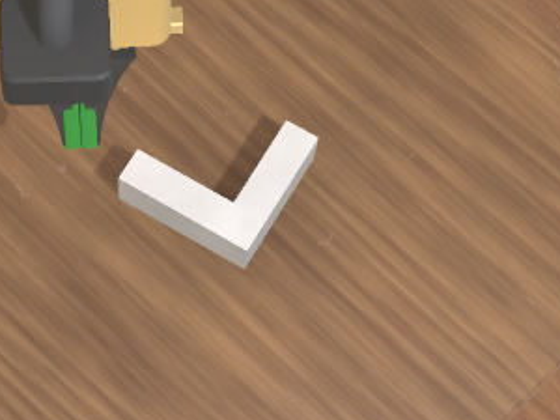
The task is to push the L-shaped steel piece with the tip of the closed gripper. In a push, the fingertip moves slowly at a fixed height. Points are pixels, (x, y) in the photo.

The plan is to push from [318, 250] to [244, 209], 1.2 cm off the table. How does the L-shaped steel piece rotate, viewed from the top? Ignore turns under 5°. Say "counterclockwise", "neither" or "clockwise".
neither
